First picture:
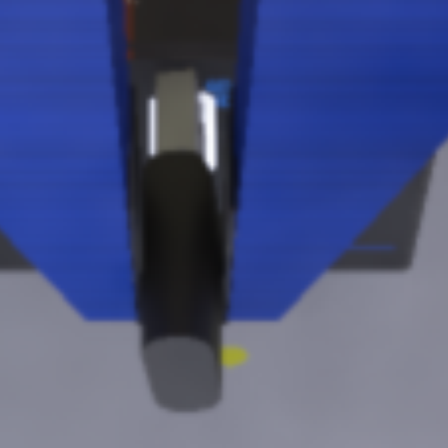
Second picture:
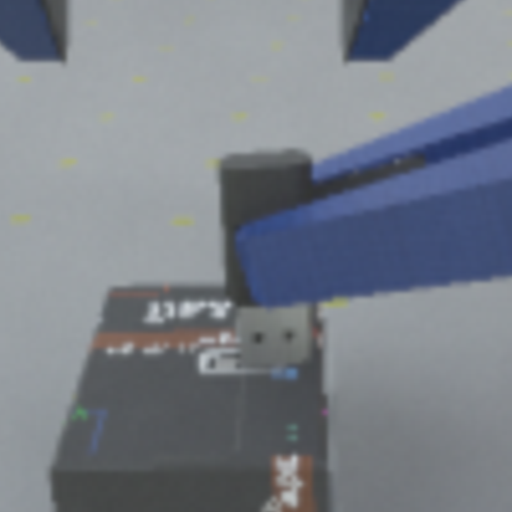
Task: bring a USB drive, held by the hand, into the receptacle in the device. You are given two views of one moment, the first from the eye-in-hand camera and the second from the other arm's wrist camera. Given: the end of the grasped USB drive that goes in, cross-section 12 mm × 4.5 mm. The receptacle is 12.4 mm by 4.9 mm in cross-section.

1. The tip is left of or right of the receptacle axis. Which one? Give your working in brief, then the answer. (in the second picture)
Tip at (273, 359), receptacle at (242, 361)
Gap along the axis ≈ 0.1 mm
Pushed straight in, it lands at (273, 360)
Its miss has a component of 31.0 px right
Scale that way ≈ 5.86 px/mm
Offset = 31.0 / 5.86 = 5.3 mm
Answer: right
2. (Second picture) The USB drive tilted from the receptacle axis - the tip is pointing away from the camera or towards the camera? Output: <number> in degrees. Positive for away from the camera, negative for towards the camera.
0
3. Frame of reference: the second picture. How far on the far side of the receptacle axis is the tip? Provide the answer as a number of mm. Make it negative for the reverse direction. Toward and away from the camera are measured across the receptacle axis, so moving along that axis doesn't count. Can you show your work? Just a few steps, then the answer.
The second picture: tip at (273, 359), receptacle at (242, 361)
The first picture: tip at (182, 106), receptacle at (183, 136)
Let g be the gap along the axis, d the offset away from the second picture's camera, and s the offset to the right in the second picture
s ≈ 5.3 mm
In the second picture it looks 0.0 mm out along the axis: 0.88 g + 0.48 d - 0.01 s = 0.0
In the first picture it looks -0.1 mm across the axis (right is positive): -1.0 d - 0.06 s = -0.1
Solving: g = 0.2 mm, d = -0.2 mm
Answer: -0.2
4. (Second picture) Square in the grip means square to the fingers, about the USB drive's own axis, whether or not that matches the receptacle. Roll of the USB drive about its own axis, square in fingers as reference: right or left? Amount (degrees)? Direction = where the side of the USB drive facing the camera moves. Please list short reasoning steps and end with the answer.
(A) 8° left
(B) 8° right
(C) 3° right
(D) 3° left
Across its tip, its midline runs from (238, 362) to (308, 356)
Square in the fingers, that would run from (238, 360) to (309, 358)
So it's rolled about 8° right
Answer: B
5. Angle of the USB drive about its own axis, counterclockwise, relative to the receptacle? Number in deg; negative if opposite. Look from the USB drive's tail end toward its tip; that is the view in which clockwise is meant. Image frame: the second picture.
8
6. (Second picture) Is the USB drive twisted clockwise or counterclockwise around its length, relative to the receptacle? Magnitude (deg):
counterclockwise, 8°
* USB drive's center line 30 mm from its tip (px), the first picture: (182, 326)
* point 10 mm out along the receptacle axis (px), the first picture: (183, 205)
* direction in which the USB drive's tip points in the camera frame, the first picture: [0.00, -0.91, 0.42]
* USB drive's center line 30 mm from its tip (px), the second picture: (266, 195)
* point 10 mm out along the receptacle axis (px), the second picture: (239, 308)
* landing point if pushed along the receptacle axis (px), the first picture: (182, 105)
